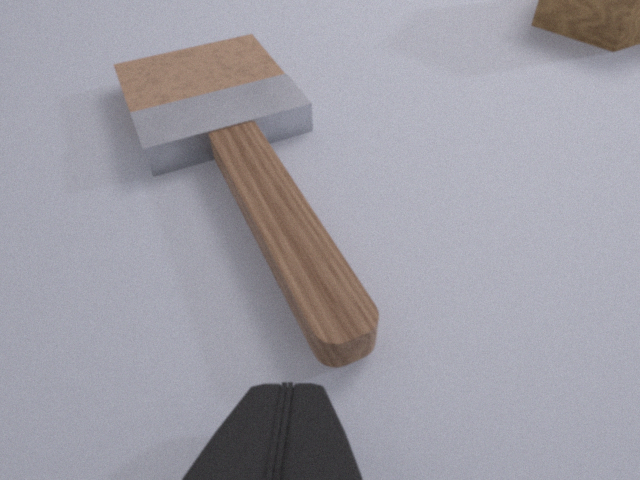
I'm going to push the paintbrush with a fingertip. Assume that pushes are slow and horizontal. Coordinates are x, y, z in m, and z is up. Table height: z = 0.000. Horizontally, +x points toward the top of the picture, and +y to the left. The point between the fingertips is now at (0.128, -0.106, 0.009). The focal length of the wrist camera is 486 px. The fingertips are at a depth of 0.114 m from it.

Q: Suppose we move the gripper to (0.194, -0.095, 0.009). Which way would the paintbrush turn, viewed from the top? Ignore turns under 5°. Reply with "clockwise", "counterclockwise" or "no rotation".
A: counterclockwise
